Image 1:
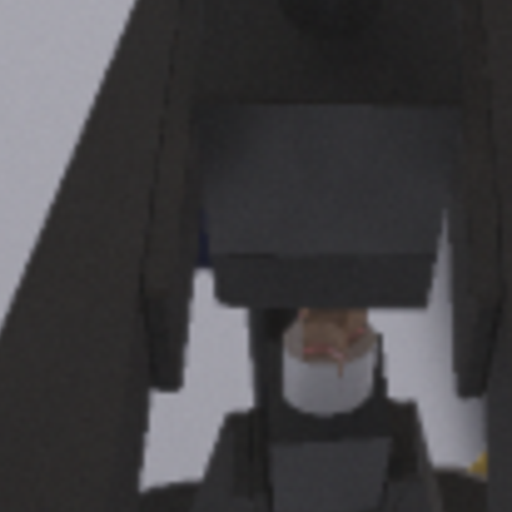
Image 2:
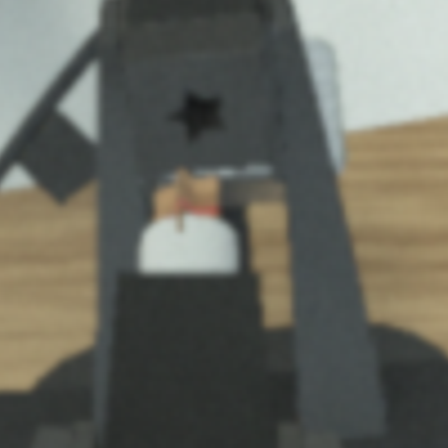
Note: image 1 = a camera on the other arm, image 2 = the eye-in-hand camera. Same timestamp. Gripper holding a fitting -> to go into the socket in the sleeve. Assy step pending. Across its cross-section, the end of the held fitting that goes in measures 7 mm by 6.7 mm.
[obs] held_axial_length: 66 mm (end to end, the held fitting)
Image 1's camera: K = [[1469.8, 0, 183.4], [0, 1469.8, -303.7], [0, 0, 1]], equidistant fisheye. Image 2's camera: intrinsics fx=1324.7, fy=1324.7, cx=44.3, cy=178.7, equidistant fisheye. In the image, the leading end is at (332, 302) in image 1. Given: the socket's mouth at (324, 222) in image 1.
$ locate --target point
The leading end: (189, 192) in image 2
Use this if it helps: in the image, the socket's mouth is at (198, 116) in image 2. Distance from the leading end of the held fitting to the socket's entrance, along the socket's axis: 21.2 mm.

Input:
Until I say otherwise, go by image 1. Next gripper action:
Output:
Twist the fitting 6° counterclockwise, as seen from its back end. Shift the fitting 1.0 mm left and 1.9 mm toward the camera. Then slide it straight in.
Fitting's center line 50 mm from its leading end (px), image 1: (323, 457)
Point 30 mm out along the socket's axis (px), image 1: (320, 352)
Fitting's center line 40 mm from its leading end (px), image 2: (187, 434)
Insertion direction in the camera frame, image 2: [0.09, -0.52, 0.85]
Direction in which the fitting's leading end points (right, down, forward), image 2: [0.09, -0.52, 0.85]
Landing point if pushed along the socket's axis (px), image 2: (189, 103)
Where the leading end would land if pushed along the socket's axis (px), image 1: (336, 204)
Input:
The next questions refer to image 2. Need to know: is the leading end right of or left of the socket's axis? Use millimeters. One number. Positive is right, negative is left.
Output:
-1.2
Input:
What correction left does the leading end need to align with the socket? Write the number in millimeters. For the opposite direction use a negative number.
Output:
-1.2
